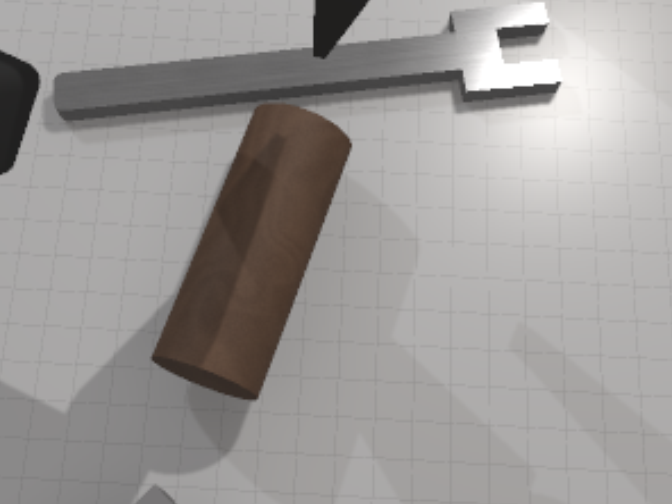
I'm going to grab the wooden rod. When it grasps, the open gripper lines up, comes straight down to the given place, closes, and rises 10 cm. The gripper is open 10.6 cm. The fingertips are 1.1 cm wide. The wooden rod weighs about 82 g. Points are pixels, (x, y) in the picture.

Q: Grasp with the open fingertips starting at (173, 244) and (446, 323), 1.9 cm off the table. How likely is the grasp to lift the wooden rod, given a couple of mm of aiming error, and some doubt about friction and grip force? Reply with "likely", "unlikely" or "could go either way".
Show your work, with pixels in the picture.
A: Way in: clear.
The fingers overlap it by 2.2 cm from their tips.
Width at the pads: 4.0 cm
Once gripped, the pads press on it head-on.
Weight: about 82 g
Center of mass: (255, 249), 0.7 cm horizontally from the middle of where it's gripped
The pads can hold that.
Answer: likely
